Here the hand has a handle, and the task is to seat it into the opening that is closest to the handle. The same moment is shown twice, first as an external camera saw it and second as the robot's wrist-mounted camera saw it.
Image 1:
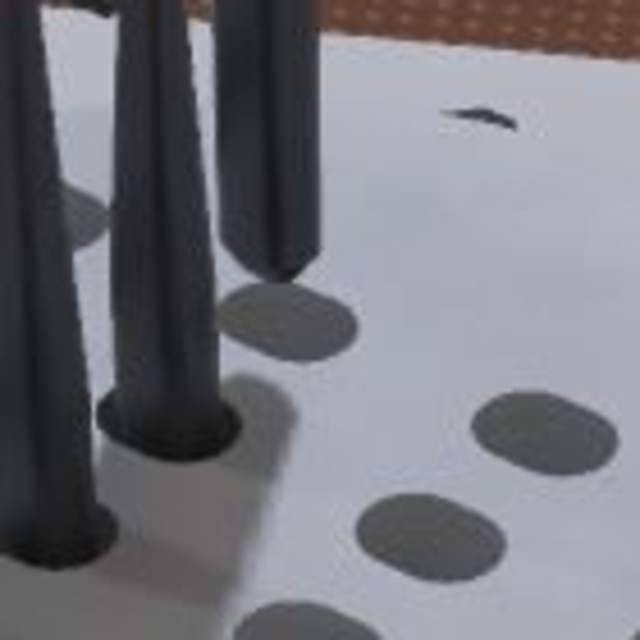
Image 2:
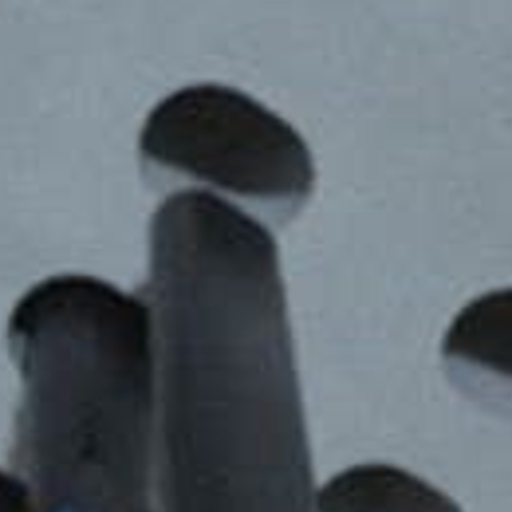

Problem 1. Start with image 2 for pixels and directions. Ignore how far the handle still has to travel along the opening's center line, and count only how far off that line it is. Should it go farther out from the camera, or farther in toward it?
Farther in toward the camera, 3.1 mm.
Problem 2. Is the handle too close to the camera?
No.
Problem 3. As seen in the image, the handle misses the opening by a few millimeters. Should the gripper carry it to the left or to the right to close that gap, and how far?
To the right, 2.2 mm
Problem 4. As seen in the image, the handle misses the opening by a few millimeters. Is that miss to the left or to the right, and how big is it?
To the left, 2.2 mm
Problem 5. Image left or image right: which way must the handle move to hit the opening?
Image right
